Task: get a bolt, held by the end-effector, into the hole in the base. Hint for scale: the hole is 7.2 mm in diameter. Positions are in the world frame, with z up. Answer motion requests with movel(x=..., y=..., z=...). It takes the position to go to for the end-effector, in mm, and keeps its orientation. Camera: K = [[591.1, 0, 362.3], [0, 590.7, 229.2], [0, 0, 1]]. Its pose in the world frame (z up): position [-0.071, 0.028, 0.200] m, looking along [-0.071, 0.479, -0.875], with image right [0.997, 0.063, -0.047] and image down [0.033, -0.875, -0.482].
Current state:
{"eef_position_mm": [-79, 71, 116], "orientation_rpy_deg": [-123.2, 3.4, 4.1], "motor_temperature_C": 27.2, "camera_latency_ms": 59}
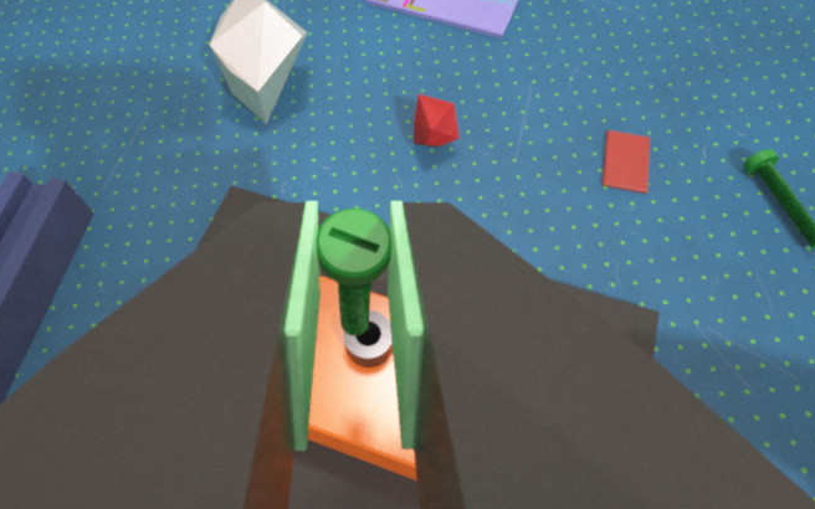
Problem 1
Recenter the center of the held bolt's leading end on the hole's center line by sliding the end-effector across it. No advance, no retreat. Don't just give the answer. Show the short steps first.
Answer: Now at [-79, 71, 116]
Move by [1, 11, 0]
x: -79 + 1 = -78
y: 71 + 11 = 82
z: 116 + 0 = 116
So: movel(x=-78, y=82, z=116)

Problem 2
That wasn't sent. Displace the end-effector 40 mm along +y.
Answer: movel(x=-79, y=111, z=116)
